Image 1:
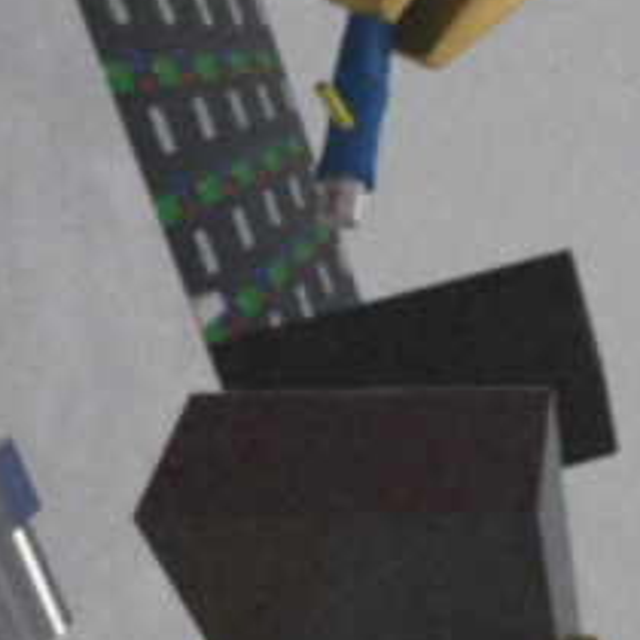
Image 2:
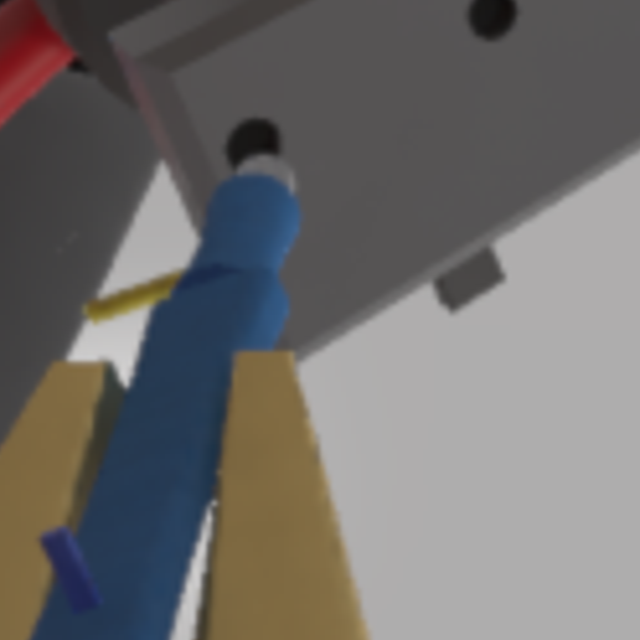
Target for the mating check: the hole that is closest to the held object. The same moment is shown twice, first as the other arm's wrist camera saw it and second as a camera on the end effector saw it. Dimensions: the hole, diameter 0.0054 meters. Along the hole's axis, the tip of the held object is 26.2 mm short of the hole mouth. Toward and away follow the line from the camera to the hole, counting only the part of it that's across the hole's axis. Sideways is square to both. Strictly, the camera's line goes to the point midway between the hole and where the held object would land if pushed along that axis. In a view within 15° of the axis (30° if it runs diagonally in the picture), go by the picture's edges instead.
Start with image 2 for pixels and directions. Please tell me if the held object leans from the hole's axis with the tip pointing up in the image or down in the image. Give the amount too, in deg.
Up, 13.0°

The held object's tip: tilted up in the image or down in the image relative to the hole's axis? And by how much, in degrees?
Up, 13.0°

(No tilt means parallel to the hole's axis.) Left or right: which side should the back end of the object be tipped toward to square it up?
Right

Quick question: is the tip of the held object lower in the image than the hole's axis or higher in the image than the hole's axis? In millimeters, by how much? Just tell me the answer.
Higher, 3.9 mm

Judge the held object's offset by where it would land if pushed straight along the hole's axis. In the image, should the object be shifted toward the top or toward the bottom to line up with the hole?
Toward the bottom
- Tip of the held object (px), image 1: x=338, y=222
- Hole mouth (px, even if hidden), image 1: x=341, y=417
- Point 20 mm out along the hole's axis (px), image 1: x=383, y=282
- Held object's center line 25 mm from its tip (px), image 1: x=368, y=39
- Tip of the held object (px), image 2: x=265, y=182
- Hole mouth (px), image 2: x=254, y=146
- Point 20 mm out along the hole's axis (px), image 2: x=315, y=202
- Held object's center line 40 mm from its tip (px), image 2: x=135, y=542
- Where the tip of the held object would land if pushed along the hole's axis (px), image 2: x=191, y=111
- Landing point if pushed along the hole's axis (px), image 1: x=271, y=392

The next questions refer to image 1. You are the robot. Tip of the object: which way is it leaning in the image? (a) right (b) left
a

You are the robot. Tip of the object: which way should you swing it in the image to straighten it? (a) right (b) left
b

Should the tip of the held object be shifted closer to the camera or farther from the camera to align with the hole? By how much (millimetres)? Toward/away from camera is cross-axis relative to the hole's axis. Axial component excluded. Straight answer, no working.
Farther, 1.0 mm

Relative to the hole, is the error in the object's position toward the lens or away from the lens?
Toward the lens

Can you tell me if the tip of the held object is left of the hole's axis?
Yes
